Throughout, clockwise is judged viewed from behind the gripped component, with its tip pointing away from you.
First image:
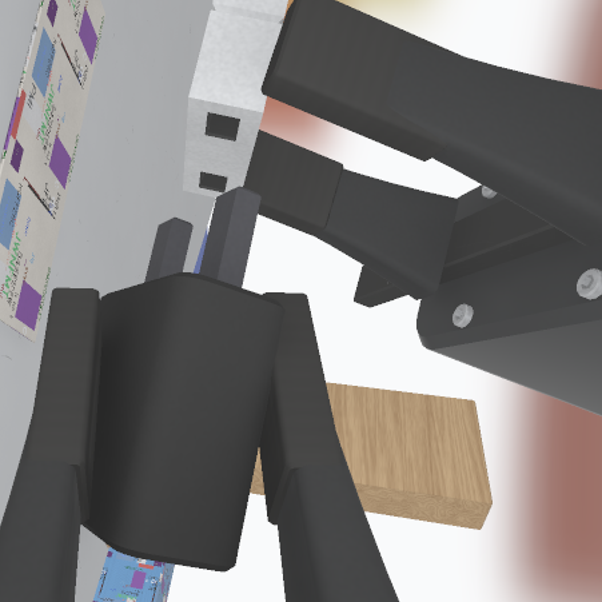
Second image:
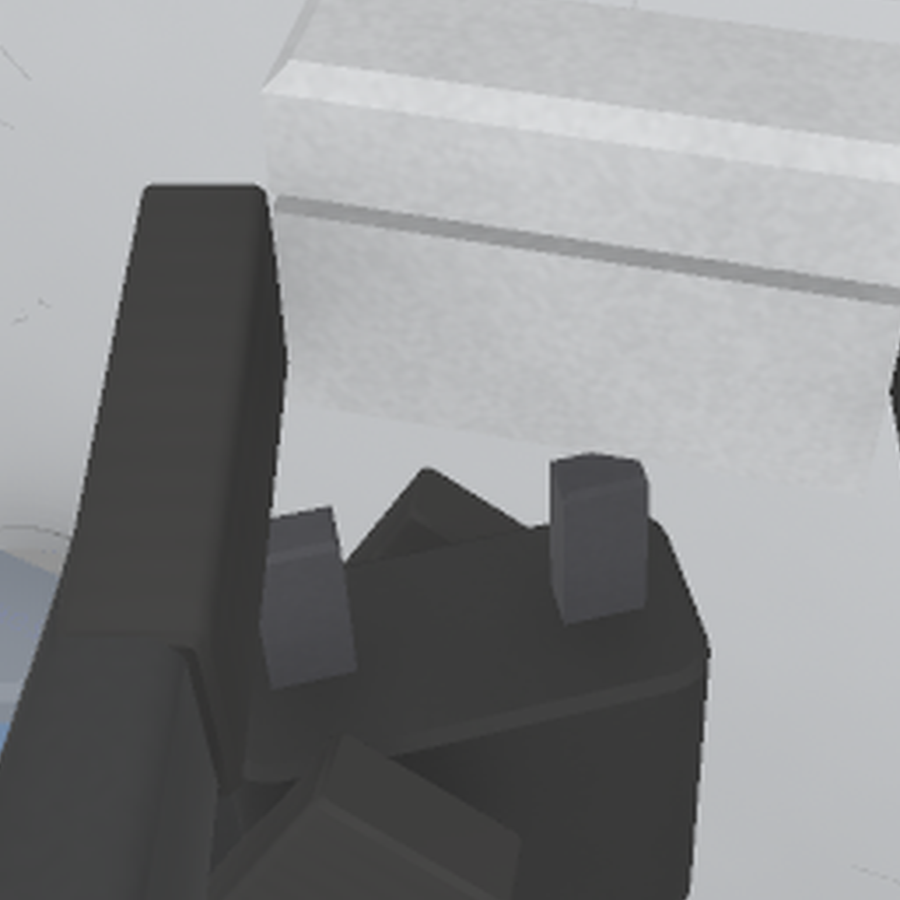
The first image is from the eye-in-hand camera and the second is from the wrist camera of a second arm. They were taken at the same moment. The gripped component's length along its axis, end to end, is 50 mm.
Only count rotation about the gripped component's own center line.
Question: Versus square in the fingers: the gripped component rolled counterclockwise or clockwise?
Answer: clockwise
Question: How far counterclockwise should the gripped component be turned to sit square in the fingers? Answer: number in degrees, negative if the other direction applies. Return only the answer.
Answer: 22
